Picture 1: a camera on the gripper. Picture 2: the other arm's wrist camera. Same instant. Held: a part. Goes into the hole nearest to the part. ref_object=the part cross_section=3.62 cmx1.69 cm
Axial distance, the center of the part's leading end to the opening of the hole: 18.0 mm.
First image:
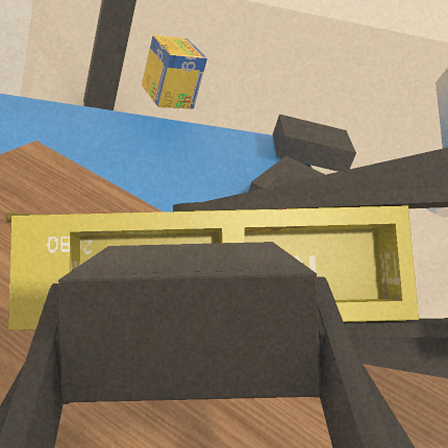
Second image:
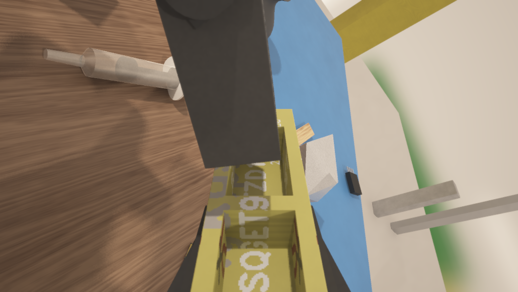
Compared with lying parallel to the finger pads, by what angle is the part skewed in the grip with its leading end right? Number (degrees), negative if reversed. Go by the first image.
1
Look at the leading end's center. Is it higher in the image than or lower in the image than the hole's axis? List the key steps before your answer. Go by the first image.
Leading end at (191, 282), hole at (146, 268)
Gap along the axis ≈ 18.0 mm
Pushed straight in, it lands at (191, 281)
Its miss has a component of 13.5 px down in the image
Scale that way ≈ 4.11 px/mm
Offset = 13.5 / 4.11 = 3.3 mm
Answer: lower
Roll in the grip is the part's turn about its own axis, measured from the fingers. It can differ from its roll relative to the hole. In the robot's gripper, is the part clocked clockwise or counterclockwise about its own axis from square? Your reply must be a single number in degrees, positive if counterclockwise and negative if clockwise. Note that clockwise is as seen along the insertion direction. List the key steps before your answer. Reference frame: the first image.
Across its leading end, its midline runs from (109, 284) to (273, 280)
Square in the fingers, that would run from (109, 284) to (273, 280)
So it's rolled about 0°
Answer: 0
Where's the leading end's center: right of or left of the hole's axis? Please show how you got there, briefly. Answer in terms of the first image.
Leading end at (191, 282), hole at (146, 268)
Gap along the axis ≈ 18.0 mm
Pushed straight in, it lands at (191, 281)
Its miss has a component of 44.8 px right
Scale that way ≈ 4.03 px/mm
Offset = 44.8 / 4.03 = 11.1 mm
Answer: right
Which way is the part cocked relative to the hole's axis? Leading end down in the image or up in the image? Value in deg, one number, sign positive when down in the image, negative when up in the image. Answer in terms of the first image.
-8
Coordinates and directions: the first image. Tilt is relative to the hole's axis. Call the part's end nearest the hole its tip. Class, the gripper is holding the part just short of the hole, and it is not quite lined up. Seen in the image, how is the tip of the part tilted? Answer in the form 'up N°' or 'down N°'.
up 8°
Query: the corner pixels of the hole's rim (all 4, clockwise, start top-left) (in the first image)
(69, 231), (222, 227), (224, 305), (68, 309)
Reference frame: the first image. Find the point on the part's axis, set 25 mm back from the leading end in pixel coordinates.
(190, 303)
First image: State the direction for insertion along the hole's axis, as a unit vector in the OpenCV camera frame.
[0.00, 0.20, 0.98]
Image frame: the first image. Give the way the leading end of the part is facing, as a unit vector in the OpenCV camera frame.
[0.01, 0.06, 1.00]
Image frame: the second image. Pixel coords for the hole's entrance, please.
(259, 155)
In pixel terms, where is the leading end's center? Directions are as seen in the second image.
(246, 125)
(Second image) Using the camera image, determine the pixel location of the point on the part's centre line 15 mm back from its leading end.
(235, 71)
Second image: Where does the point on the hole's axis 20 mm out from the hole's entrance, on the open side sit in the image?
(259, 100)
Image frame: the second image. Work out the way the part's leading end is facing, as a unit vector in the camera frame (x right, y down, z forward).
[0.14, 0.83, 0.54]
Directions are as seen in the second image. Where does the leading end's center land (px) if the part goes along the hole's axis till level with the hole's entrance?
(247, 177)
